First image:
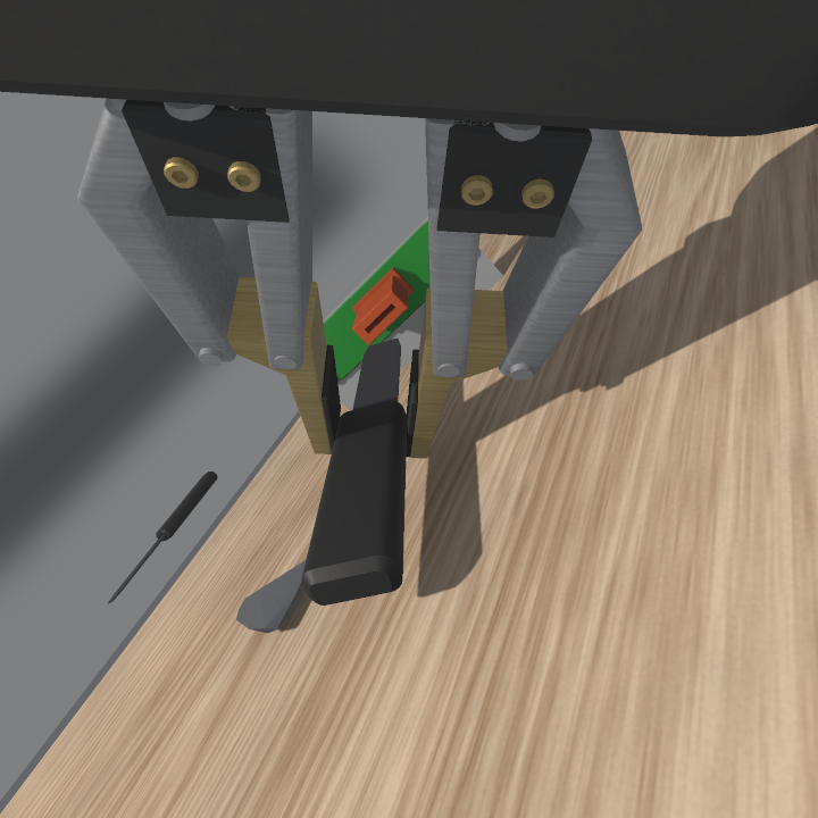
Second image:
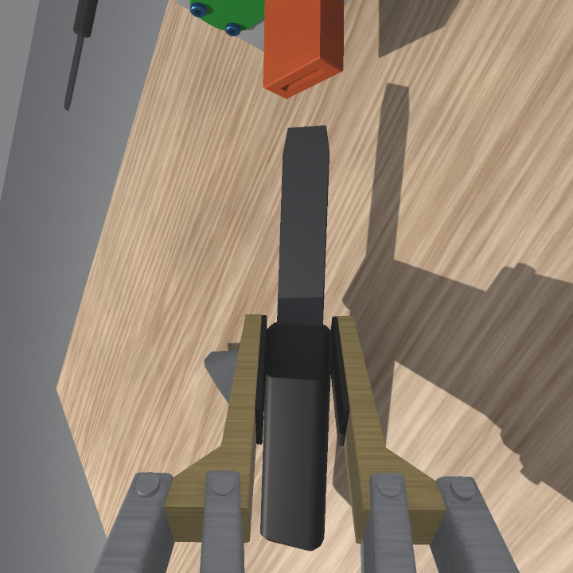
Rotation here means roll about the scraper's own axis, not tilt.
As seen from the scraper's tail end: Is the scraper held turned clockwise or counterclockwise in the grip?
counterclockwise
